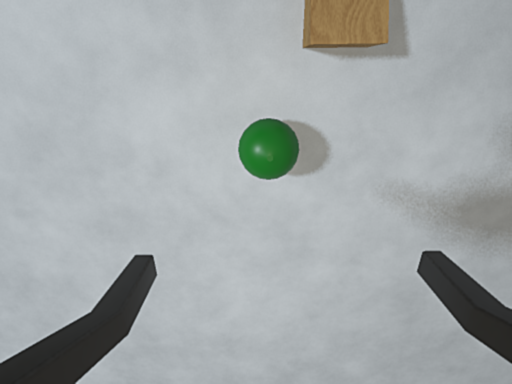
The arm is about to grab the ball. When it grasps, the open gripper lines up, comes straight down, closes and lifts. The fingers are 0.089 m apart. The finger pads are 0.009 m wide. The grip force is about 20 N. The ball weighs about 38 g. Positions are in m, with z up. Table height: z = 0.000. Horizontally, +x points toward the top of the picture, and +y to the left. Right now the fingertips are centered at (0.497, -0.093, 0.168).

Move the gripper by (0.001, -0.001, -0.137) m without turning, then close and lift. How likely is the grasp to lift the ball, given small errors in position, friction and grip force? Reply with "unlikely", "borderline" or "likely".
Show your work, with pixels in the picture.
Open fingertips: (214, 152) and (325, 151)
Their height above the table: 0.031 m
Way in: clear.
The fingers overlap it by 0.019 m from their tips.
Width at the pads: 0.047 m
Once gripped, the pads press on it about 10° from head-on.
Weight: about 38 g
Center of mass: (268, 149), 0.000 m horizontally from the middle of where it's gripped
The pads can hold that.
Answer: likely

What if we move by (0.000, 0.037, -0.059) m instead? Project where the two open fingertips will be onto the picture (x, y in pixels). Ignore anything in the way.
(123, 193) and (289, 191)

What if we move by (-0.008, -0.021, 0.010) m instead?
(215, 305) and (497, 302)

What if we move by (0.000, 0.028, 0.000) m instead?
(71, 265) and (335, 262)
